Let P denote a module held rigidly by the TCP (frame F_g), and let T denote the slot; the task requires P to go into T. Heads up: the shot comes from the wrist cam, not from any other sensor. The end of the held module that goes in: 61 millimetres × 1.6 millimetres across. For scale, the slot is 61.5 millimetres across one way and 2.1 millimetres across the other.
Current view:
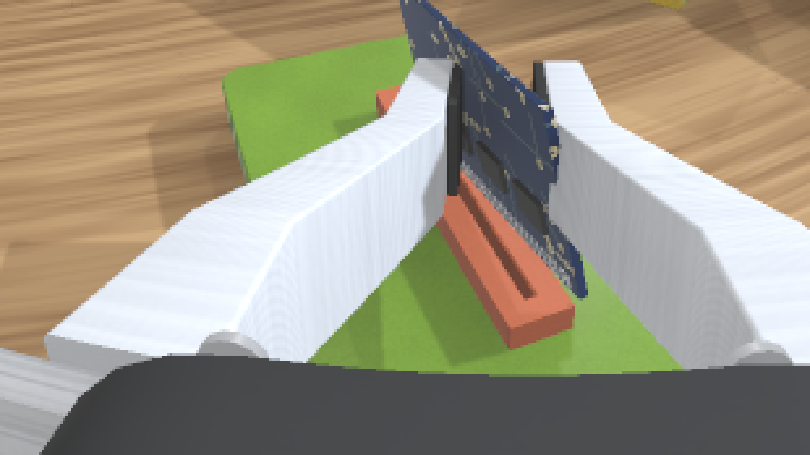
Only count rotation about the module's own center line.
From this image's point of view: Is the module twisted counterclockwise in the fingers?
yes
